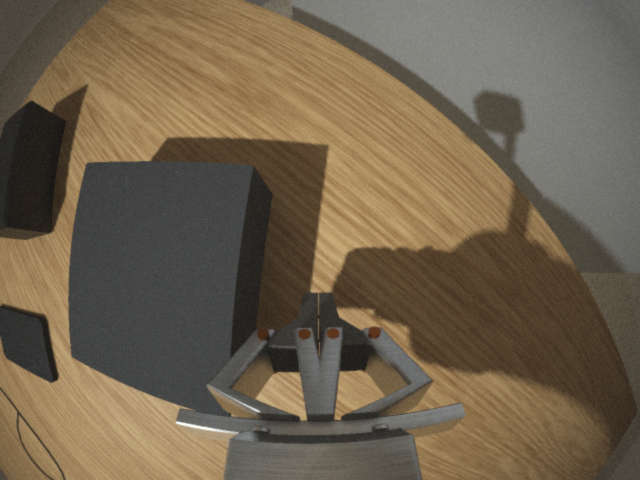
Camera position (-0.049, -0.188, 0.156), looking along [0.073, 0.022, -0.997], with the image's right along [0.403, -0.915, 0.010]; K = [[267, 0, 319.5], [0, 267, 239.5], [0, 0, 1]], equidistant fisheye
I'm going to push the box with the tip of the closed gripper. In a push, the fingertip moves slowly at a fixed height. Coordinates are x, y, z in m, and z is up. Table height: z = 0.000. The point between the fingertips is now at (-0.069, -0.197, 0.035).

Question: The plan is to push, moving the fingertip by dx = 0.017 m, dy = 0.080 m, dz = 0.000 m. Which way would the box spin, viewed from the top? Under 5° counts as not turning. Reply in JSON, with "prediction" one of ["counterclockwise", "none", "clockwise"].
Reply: {"prediction": "counterclockwise"}

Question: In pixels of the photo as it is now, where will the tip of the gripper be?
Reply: (186, 206)

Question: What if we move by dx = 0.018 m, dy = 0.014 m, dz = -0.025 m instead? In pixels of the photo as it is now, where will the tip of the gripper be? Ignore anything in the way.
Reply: (307, 259)
